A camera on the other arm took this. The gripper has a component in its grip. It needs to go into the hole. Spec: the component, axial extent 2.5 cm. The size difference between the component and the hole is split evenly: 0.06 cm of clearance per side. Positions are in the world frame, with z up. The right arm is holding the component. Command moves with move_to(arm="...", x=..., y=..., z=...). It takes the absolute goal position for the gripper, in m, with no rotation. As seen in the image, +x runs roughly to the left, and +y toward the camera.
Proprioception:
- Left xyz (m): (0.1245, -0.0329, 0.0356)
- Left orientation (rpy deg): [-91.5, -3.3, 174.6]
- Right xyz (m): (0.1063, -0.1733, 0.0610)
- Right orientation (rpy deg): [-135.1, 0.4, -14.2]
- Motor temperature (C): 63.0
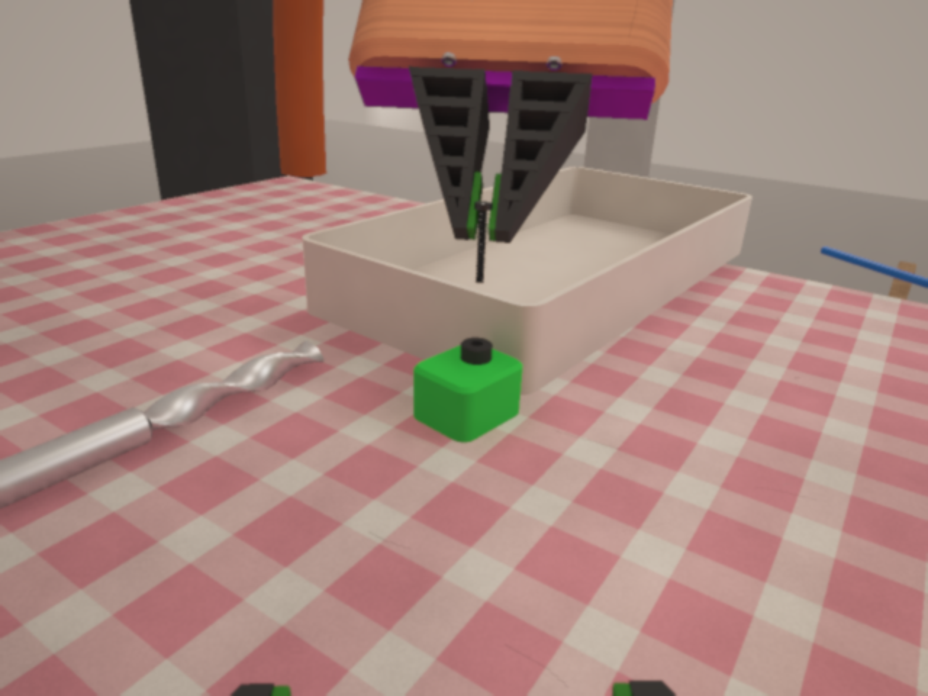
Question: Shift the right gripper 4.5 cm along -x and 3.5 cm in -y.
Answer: move_to(arm="right", x=0.0613, y=-0.2083, z=0.0610)
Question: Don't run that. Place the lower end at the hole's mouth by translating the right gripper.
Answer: move_to(arm="right", x=0.1065, y=-0.1718, z=0.0402)
